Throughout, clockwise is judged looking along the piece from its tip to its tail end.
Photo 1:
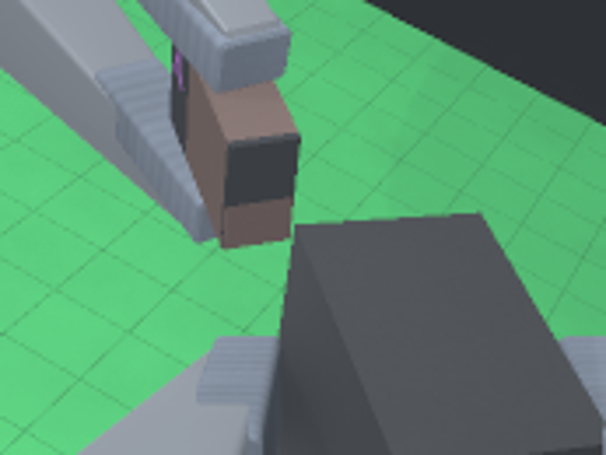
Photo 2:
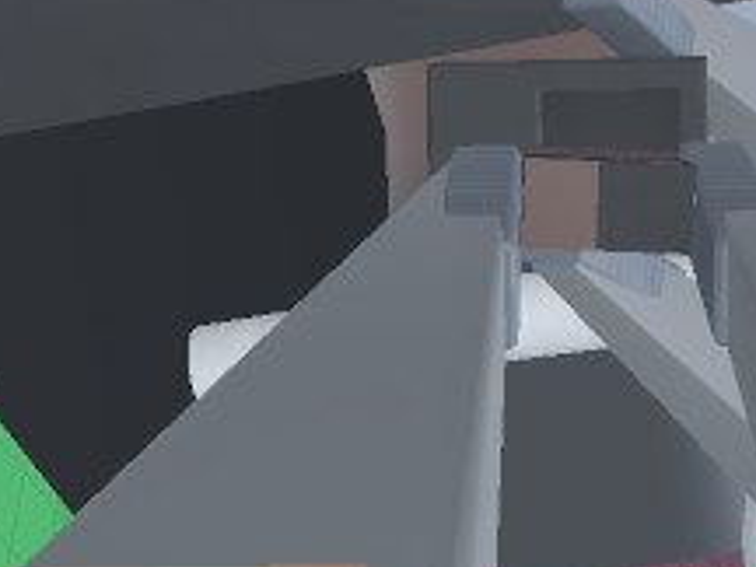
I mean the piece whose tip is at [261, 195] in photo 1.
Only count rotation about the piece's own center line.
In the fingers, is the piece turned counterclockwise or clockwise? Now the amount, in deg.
Counterclockwise, 4°
